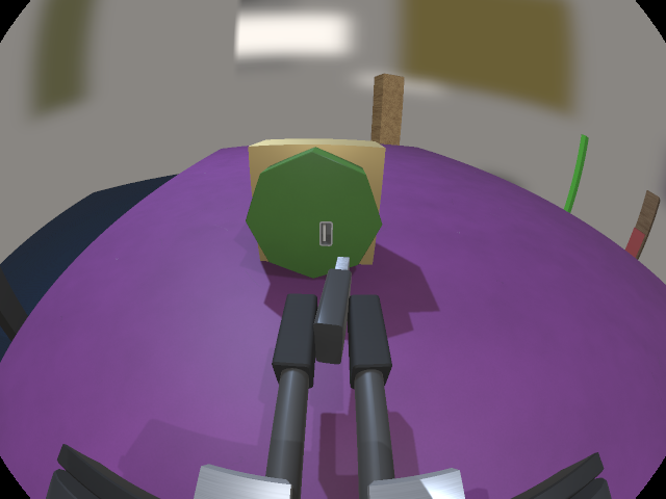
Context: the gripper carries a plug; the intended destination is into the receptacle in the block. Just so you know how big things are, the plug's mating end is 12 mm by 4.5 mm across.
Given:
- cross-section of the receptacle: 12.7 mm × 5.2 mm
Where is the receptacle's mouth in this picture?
[325, 234]

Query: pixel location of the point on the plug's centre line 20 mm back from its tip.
[336, 306]

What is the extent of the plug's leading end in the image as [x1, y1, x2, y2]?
[337, 256, 349, 283]

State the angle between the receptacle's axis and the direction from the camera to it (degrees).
27

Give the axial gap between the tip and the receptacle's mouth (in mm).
38

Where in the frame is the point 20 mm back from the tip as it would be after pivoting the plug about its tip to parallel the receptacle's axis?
[344, 306]

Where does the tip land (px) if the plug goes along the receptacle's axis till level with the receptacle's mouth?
[341, 227]

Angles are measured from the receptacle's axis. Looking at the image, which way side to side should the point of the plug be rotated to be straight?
Left

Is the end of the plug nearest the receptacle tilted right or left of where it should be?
right

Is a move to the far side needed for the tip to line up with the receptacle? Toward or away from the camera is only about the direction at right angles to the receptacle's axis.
yes

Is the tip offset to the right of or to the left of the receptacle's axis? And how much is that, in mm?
8 mm right

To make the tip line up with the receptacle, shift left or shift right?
left

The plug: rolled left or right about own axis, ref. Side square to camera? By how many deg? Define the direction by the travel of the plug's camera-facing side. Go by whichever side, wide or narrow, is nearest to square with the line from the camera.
7° left
